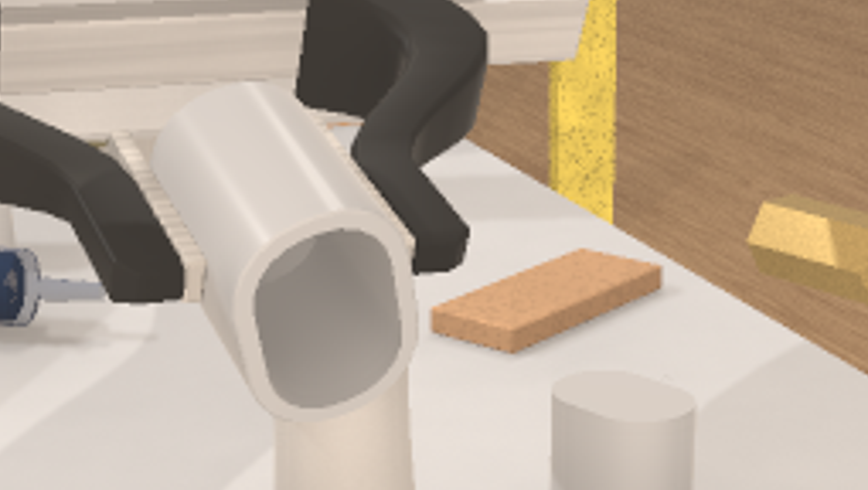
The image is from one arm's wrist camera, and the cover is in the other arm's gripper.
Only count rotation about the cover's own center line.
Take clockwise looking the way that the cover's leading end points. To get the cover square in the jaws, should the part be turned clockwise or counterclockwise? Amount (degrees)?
Counterclockwise, 17.6°
